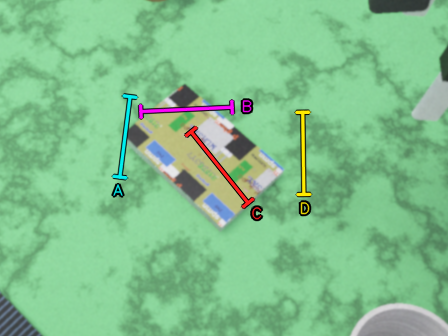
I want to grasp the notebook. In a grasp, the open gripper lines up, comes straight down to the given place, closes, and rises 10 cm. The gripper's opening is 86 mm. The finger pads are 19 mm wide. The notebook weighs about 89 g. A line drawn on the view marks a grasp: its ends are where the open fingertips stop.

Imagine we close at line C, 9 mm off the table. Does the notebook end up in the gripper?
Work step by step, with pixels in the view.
Open fingertips: [191, 131] and [248, 202]
Way in: a finger hits the notebook at [197, 123].
Answer: No
